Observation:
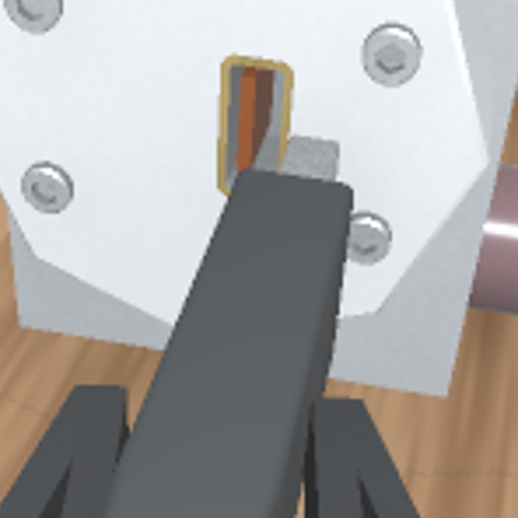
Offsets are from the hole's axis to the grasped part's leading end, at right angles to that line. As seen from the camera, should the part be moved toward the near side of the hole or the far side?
near

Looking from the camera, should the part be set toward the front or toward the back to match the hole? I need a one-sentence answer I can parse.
It should be set toward the front.

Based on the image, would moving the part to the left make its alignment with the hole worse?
No
